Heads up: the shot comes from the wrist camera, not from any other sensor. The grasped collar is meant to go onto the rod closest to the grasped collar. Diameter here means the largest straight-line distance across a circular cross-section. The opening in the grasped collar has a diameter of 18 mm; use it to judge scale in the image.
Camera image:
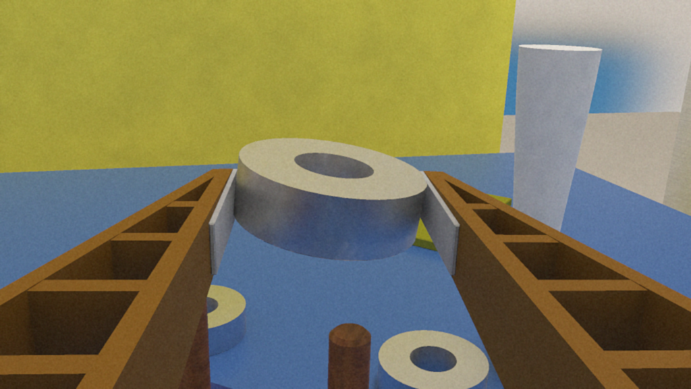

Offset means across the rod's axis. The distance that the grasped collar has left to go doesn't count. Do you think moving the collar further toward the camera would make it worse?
Yes
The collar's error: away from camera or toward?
Toward the camera.
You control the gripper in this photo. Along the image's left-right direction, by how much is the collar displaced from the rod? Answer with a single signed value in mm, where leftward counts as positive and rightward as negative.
+6.6 mm
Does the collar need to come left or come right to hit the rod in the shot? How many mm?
Right, 6.6 mm
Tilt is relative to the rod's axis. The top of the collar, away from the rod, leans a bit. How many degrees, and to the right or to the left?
8° to the right
